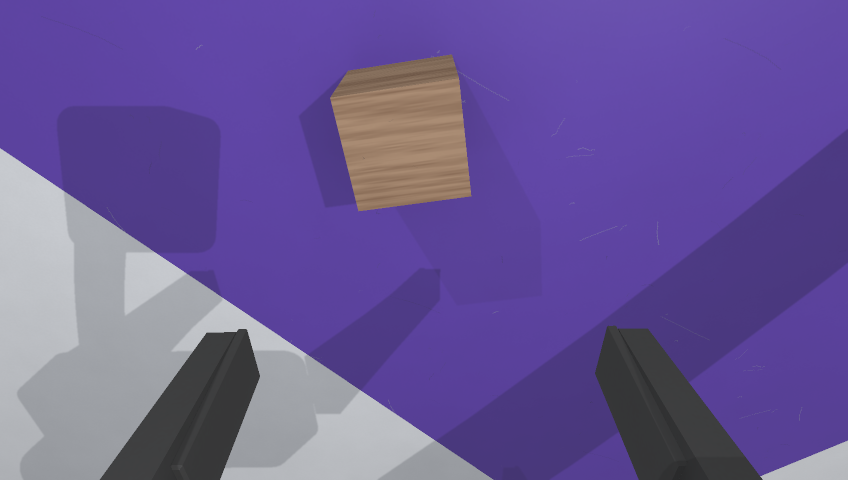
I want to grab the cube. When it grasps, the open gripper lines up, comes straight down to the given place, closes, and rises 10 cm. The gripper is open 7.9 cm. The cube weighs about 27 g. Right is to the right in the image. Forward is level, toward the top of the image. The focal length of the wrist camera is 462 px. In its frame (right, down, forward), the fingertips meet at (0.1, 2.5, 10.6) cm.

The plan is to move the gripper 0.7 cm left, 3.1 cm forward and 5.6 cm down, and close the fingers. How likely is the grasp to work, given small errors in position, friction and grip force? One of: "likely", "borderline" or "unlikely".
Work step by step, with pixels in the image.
Open fingertips: (269, 140) and (535, 137)
Their height above the table: 3.2 cm
Way in: clear.
The fingers overlap it by 0.4 cm from their tips.
Width at the pads: 3.7 cm
Once gripped, the pads press on it about 5° from head-on.
Weight: about 27 g
Center of mass: (406, 130), 0.2 cm horizontally from the middle of where it's gripped
The pads can hold that.
Answer: likely
